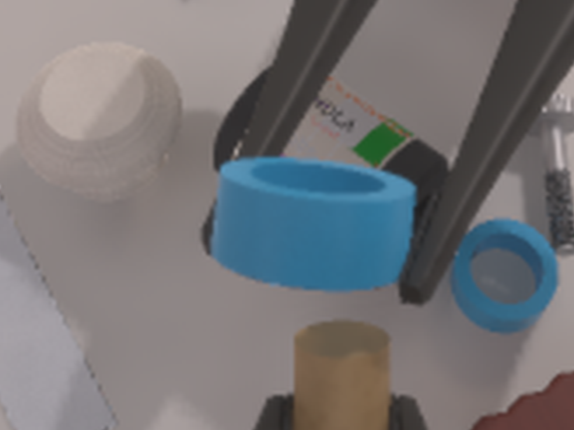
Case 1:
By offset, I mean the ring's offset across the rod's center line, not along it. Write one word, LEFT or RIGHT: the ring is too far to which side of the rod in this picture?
LEFT

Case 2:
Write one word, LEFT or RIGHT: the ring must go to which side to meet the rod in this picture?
RIGHT

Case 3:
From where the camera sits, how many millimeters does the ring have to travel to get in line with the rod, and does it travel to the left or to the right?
5.1 mm, to the right

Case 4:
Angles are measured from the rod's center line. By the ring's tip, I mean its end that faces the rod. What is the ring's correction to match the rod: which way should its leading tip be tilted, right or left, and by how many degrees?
Right, 6 degrees

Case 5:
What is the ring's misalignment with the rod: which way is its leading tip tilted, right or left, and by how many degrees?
Left, 6 degrees

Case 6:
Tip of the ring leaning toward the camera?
Yes

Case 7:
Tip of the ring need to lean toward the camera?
No

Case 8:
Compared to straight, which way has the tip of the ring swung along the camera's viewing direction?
Toward the camera
